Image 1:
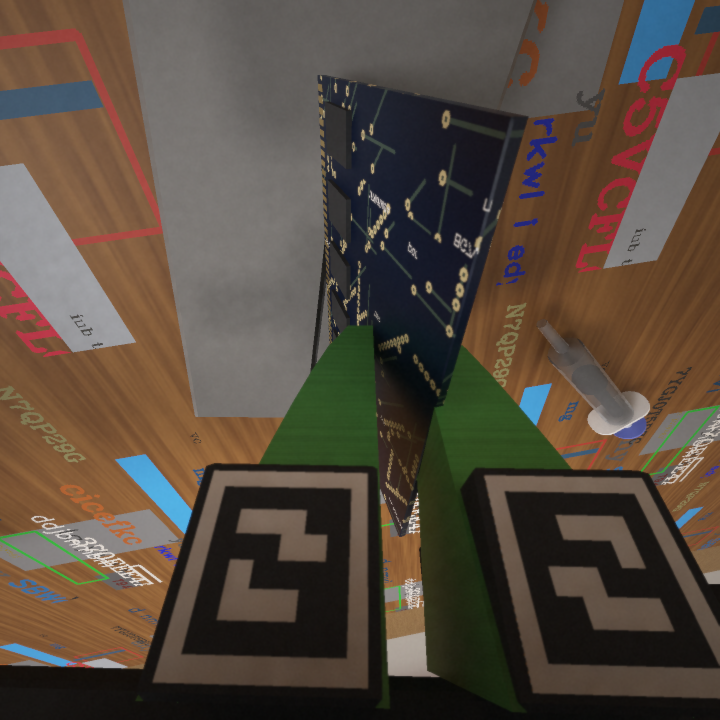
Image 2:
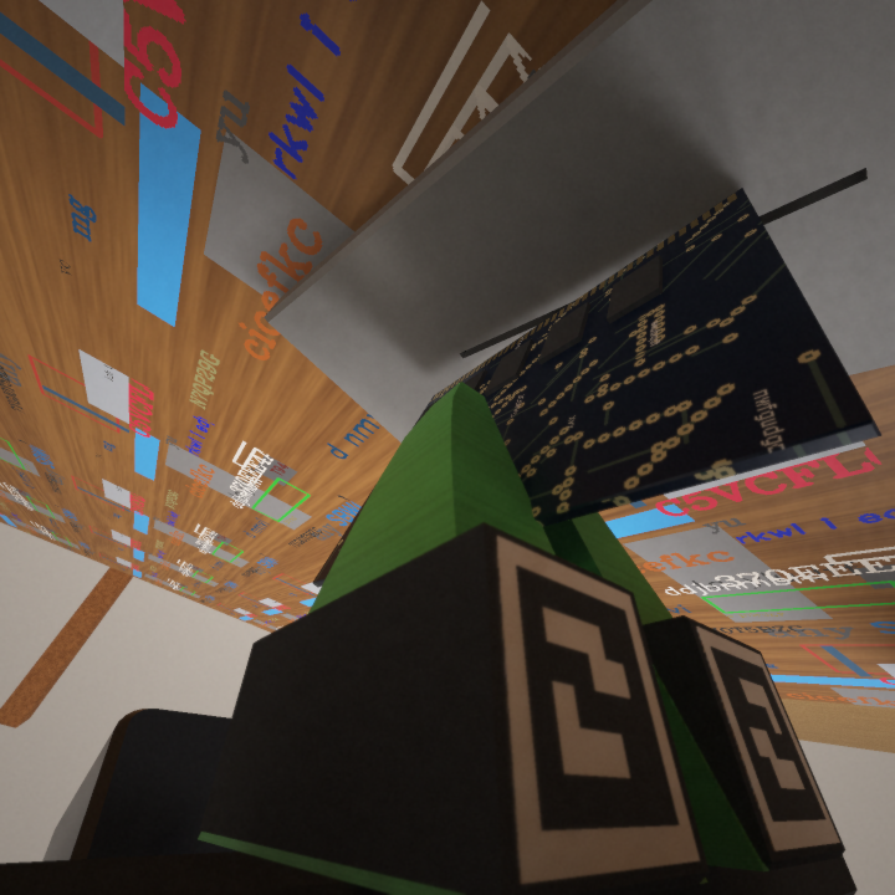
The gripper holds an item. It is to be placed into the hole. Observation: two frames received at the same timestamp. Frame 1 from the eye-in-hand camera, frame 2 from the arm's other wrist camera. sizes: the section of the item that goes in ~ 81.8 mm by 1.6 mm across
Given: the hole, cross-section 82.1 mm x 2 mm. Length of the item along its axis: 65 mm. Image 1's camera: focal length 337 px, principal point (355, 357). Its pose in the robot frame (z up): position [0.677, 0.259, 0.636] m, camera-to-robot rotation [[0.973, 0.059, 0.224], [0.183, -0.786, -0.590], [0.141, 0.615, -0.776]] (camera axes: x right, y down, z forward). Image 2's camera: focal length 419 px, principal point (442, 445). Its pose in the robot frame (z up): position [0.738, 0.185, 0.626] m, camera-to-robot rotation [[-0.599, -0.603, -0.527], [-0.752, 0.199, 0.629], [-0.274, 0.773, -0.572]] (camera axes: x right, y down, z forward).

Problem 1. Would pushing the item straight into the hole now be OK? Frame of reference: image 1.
Not yet. Swing the item's rear end 9.4° left and 4.6° towards the camera, pivoting on its leading end. Twist it 9.3° clockwise, as seen from its rear end. Shift the item 3.8 mm left and 13.3 mm away from the camera. Then guide it straight in.
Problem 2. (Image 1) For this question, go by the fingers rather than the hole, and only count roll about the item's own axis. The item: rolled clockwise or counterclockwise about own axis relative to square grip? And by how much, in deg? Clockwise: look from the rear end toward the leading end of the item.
clockwise, 1.2°
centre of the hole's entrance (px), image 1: (321, 295)
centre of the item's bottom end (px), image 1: (328, 257)
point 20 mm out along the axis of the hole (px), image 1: (326, 329)
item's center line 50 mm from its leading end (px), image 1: (394, 371)
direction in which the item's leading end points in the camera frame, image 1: [-0.31, -0.64, 0.70]
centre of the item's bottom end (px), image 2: (546, 323)
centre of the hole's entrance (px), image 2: (605, 290)
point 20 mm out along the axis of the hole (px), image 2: (600, 349)
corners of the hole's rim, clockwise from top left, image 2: (463, 351), (852, 173), (854, 185), (467, 356)
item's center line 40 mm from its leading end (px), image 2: (503, 428)
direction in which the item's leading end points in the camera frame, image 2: [0.35, -0.65, 0.68]
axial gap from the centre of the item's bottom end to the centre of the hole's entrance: 2.8 mm
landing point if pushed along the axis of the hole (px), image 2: (548, 315)
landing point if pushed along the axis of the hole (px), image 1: (327, 253)
